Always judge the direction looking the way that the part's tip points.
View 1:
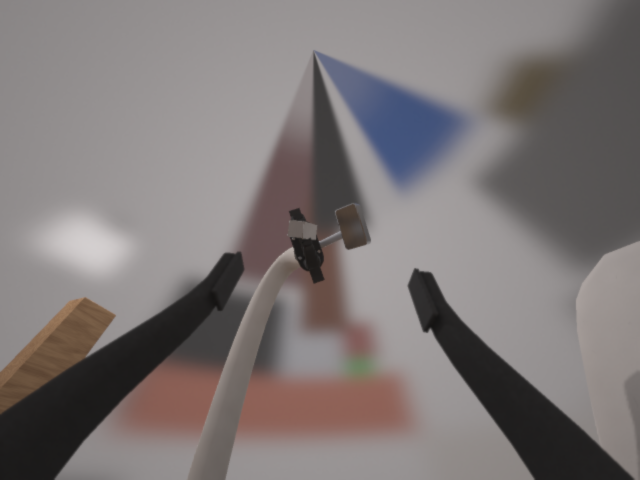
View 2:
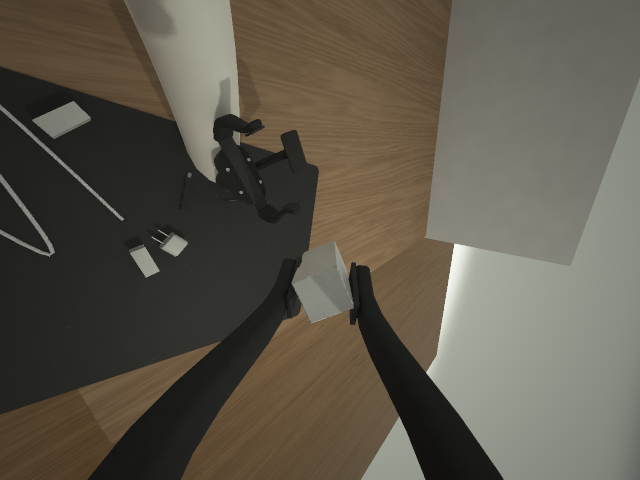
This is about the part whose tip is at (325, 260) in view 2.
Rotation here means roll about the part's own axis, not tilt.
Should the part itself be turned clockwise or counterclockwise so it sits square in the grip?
clockwise
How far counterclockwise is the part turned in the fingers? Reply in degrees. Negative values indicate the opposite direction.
28
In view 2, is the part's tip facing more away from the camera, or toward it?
away
